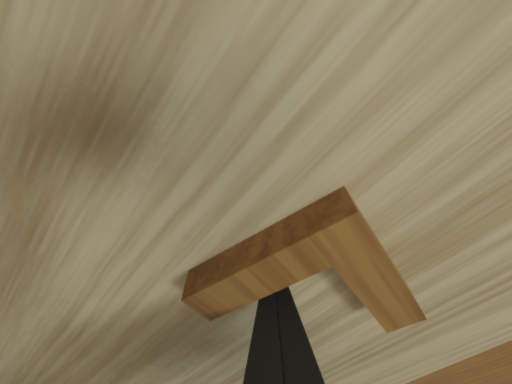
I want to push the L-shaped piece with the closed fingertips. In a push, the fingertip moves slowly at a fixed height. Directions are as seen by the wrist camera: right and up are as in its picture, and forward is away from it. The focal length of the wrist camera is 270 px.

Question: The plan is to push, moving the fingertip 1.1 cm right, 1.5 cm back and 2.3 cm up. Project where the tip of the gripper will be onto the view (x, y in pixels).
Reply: [303, 245]

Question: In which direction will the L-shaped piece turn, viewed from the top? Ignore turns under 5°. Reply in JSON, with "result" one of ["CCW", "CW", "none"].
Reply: {"result": "CW"}
